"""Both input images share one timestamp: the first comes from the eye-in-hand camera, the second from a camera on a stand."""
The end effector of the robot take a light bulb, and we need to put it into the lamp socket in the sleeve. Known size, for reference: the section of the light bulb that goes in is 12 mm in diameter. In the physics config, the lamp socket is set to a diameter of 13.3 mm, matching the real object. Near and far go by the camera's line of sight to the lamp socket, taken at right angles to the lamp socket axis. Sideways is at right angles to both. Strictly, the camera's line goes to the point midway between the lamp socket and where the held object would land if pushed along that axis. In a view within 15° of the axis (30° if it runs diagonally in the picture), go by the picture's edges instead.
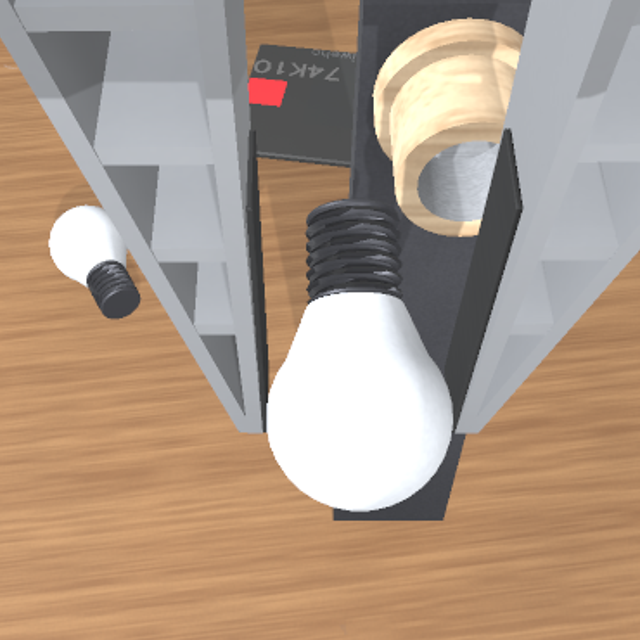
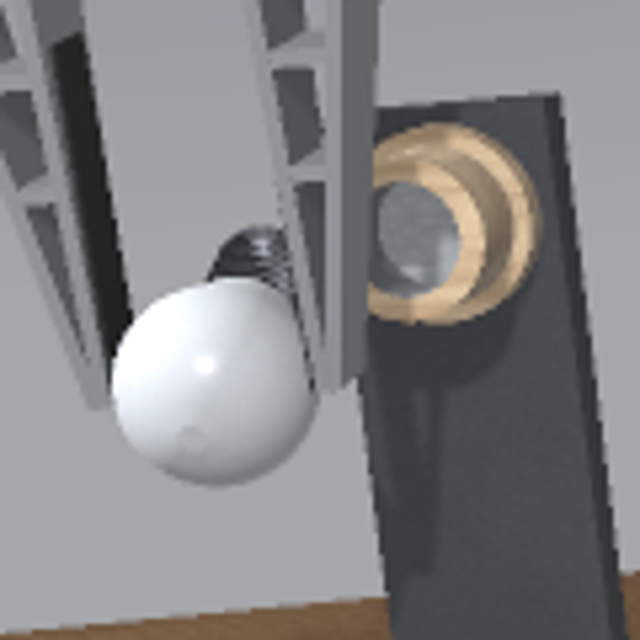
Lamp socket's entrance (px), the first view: [470, 183]
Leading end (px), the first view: [352, 216]
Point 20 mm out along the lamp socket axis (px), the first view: [488, 304]
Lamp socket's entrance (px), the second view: [403, 239]
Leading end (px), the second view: [268, 269]
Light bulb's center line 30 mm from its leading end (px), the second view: [207, 406]
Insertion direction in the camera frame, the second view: [0.10, -0.21, 0.97]
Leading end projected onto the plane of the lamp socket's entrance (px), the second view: [279, 264]
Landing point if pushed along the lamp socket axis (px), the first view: [351, 193]
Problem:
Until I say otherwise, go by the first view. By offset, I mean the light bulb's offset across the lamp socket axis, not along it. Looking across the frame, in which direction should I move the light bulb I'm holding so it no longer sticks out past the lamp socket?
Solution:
To the right.
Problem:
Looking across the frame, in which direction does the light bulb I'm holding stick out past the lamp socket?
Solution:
To the left.
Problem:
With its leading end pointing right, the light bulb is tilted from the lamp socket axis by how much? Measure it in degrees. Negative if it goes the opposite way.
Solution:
3
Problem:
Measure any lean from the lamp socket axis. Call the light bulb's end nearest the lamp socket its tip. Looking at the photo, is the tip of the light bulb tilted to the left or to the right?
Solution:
To the right.
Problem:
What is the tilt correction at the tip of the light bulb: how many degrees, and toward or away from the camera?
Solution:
22° away from the camera
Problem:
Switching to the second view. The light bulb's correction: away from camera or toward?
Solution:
Toward the camera.
